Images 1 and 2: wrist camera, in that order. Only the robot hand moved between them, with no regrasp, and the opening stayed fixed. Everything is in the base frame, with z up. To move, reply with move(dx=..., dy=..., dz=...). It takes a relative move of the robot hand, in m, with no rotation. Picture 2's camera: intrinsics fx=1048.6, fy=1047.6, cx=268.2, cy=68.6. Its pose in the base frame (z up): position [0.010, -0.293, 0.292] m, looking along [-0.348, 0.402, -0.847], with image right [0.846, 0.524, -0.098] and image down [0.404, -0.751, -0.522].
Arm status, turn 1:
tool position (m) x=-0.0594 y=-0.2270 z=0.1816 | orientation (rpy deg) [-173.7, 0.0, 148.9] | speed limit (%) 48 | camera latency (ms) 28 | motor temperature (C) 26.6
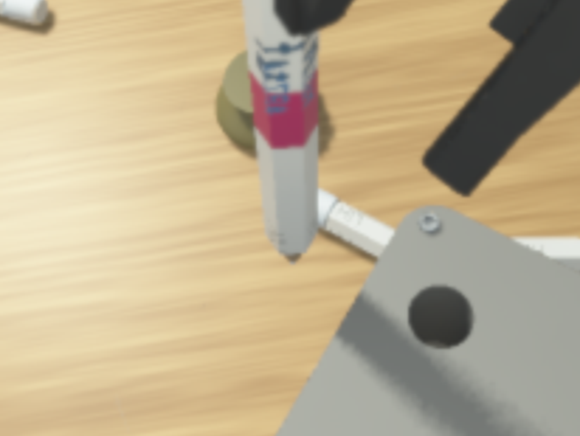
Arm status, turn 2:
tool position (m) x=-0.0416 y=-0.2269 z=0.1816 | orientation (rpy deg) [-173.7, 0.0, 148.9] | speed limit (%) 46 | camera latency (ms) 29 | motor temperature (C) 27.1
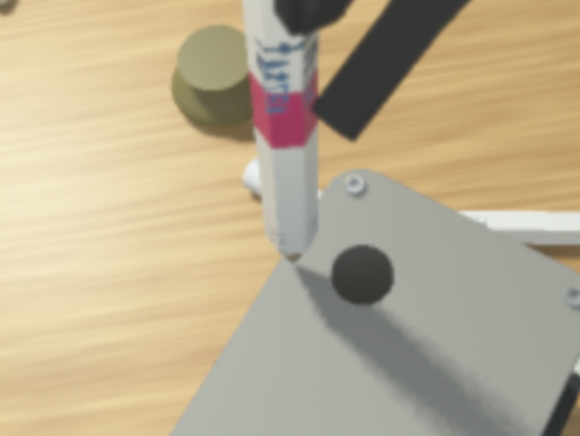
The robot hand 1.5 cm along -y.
move(dx=0.0000, dy=-0.0150, dz=0.0000)

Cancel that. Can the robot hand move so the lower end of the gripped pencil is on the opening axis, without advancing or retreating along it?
move(dx=0.0136, dy=0.0051, dz=0.0000)

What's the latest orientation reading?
[-173.7, 0.0, 148.9]
